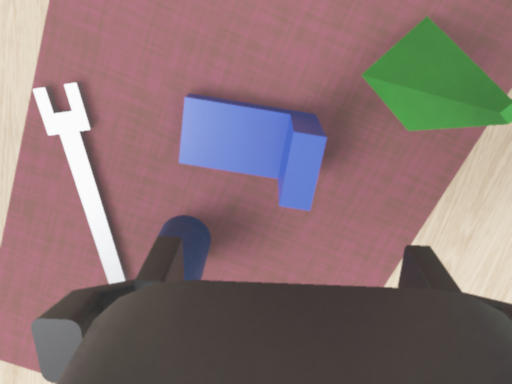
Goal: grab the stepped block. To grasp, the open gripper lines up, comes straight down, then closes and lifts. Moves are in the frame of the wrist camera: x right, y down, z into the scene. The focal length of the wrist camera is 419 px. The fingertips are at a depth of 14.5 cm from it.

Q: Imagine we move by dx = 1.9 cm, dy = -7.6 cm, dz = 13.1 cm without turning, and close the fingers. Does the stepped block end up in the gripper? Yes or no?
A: No

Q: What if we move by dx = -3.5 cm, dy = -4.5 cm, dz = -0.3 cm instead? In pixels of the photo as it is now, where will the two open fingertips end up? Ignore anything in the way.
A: (78, 127) and (299, 133)
